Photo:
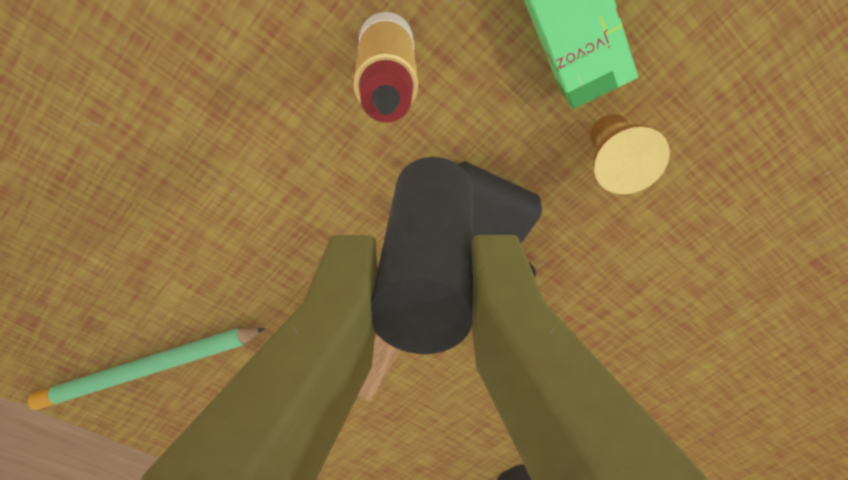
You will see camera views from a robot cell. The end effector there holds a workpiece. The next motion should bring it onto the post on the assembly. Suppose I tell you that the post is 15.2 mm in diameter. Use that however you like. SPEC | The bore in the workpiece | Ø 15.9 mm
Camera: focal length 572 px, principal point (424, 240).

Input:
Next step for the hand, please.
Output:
Tilt the workpiece's back end 7° right, pivoting on its leading end. Shift the workpiece 10.5 mm left and 15.7 mm toward the camera. Then push it straight on.
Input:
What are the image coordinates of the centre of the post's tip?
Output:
(386, 106)
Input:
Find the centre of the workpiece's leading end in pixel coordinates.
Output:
(434, 190)
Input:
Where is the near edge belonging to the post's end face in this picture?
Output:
(385, 98)
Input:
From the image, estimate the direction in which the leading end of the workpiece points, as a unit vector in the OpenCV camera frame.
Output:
[0.07, -0.59, 0.80]
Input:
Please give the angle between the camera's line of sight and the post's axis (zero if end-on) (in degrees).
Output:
22°
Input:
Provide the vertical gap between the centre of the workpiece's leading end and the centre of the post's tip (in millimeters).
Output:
17.2 mm
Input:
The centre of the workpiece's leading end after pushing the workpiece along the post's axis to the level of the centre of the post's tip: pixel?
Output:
(429, 158)
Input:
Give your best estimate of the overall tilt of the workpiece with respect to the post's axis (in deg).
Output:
7°
